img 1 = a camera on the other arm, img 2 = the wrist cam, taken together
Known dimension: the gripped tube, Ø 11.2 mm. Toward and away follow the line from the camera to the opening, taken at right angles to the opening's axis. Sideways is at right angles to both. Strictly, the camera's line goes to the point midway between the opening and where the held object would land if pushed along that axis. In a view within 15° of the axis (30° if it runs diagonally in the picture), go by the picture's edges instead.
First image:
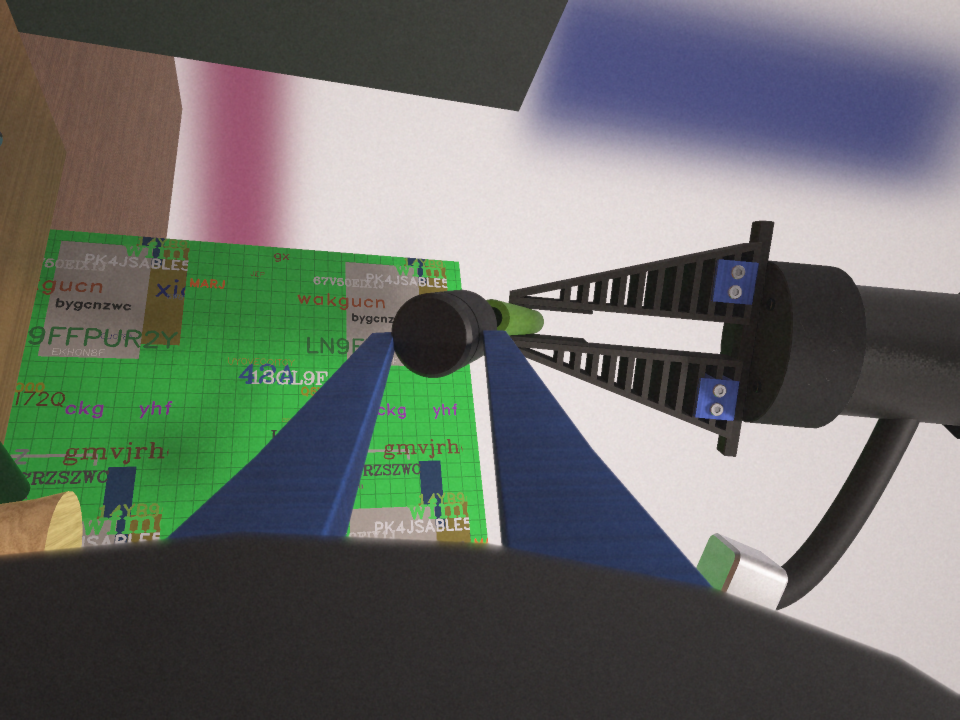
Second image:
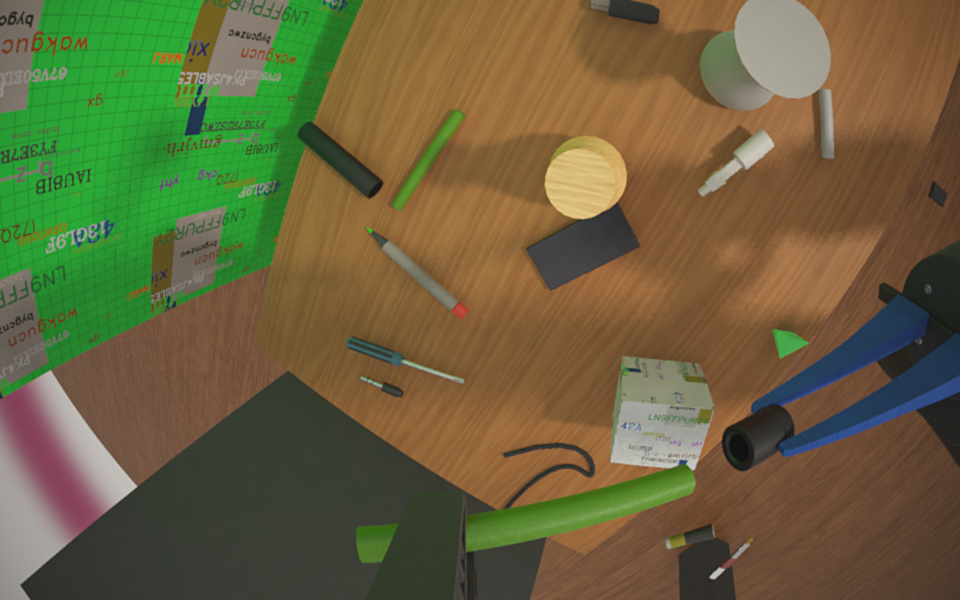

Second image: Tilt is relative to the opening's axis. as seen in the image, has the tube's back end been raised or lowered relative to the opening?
it's been raised.
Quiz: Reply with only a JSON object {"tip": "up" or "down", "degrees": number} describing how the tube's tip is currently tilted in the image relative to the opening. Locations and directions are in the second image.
{"tip": "down", "degrees": 5}
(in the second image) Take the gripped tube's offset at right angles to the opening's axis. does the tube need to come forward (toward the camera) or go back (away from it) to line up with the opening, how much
back, 0.6 mm
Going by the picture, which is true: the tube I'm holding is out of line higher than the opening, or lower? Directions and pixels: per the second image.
lower
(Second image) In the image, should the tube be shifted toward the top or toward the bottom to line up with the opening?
Toward the top
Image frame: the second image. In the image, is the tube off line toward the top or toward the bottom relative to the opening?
Toward the bottom
